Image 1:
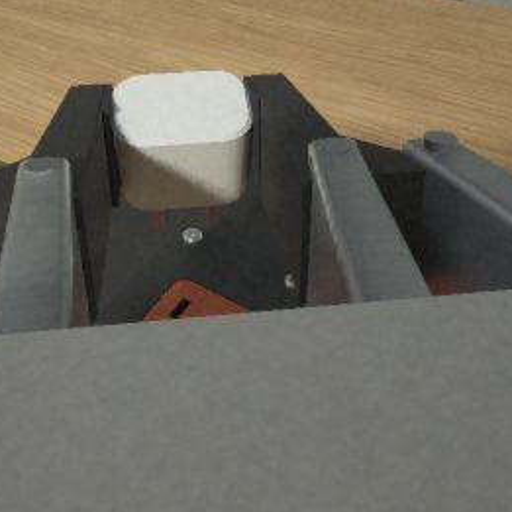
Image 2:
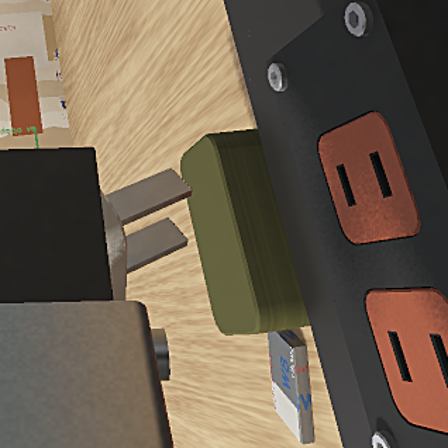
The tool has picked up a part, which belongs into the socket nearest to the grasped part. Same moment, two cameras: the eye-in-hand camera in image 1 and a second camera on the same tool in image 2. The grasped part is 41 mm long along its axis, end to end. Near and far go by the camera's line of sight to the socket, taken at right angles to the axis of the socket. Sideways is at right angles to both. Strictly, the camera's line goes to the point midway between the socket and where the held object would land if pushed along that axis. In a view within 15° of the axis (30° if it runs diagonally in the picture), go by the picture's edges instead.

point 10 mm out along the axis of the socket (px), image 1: [199, 293]
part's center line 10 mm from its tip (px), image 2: [136, 225]
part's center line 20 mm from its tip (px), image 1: [183, 167]

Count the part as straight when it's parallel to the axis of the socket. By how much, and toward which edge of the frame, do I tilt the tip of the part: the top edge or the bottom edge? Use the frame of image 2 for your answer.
14.1° toward the bottom edge

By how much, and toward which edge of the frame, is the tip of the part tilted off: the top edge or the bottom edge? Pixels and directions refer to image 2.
14.1° toward the top edge

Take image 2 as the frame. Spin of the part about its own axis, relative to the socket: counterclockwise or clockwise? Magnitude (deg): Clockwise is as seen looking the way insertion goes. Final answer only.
38.0 deg counterclockwise

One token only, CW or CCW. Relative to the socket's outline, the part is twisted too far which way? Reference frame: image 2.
CCW
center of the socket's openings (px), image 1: [198, 318]
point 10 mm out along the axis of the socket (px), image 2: [313, 185]
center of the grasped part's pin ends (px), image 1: [184, 216]
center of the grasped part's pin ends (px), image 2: [180, 206]
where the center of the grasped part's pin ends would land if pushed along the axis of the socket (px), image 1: [184, 312]
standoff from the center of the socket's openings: 34.9 mm
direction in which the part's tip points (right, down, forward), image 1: [-0.01, 0.64, 0.76]

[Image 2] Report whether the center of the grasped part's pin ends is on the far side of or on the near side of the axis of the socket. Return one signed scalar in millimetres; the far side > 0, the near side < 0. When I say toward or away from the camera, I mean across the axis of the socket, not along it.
4.5
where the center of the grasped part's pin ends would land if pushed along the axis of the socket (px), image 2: [351, 185]

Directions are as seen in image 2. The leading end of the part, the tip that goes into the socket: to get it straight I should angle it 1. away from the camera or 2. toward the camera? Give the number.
2
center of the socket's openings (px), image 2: [362, 180]
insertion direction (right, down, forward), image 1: [-0.02, 0.84, 0.54]

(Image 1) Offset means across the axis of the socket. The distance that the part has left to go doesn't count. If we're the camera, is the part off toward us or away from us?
away from us

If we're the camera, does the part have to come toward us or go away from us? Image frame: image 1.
toward us

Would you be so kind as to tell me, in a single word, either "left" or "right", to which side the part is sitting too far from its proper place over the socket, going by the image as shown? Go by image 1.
left
